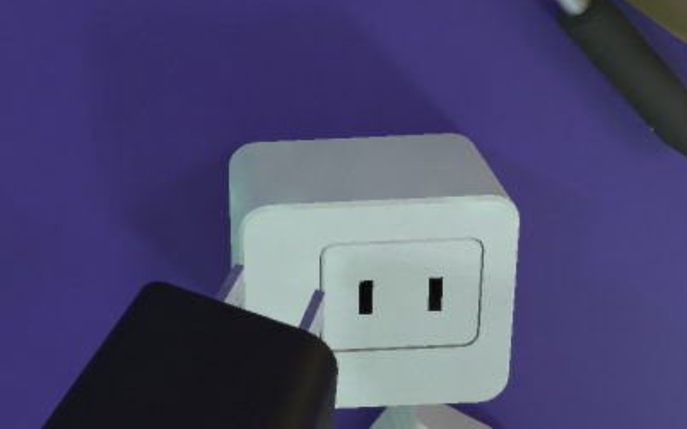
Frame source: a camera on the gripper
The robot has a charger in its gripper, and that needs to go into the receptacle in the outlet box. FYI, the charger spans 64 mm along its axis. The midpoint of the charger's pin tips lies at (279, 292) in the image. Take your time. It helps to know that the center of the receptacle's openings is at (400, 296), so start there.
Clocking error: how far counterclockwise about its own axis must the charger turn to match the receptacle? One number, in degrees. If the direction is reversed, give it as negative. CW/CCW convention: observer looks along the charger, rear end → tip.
4

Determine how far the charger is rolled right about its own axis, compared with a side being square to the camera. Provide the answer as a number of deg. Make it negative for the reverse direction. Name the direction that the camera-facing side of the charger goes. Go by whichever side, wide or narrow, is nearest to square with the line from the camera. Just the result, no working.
-18

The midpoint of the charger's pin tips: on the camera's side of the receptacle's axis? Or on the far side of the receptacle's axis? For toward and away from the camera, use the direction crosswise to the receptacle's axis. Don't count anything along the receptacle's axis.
Camera's side

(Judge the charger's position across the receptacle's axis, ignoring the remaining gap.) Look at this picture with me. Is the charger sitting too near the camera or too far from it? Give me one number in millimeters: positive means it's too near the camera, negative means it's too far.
+25.8 mm

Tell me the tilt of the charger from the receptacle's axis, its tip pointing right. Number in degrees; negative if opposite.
25

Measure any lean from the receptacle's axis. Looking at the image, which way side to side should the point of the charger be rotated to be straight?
Left

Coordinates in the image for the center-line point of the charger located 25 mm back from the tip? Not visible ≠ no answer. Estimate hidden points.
(218, 414)

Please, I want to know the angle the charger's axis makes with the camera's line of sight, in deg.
42°

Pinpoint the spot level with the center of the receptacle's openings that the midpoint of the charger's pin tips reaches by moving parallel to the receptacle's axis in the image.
(261, 206)
